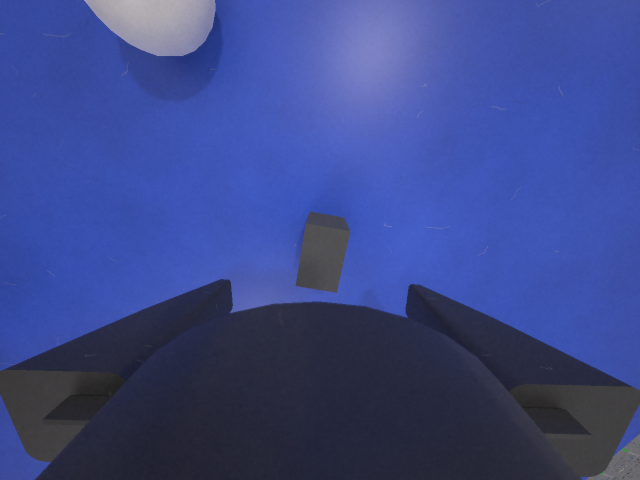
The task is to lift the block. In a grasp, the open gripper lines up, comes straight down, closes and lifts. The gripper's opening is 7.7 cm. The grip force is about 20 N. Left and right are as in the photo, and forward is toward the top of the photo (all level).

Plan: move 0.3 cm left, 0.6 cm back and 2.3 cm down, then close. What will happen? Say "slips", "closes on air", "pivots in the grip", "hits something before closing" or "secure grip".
secure grip

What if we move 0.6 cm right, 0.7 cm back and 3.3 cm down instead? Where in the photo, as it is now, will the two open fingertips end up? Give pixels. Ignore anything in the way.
[264, 277] and [397, 280]

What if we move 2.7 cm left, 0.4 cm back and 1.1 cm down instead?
[187, 290] and [343, 294]

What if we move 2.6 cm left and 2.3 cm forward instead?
[163, 244] and [348, 249]

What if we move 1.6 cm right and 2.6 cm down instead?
[278, 270] and [420, 274]

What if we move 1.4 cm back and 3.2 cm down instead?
[253, 288] and [386, 292]

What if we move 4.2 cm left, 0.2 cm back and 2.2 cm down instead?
[168, 277] and [313, 280]

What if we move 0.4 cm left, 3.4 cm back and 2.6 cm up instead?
[205, 408] and [411, 414]

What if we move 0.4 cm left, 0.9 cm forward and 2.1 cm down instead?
[236, 257] and [386, 260]
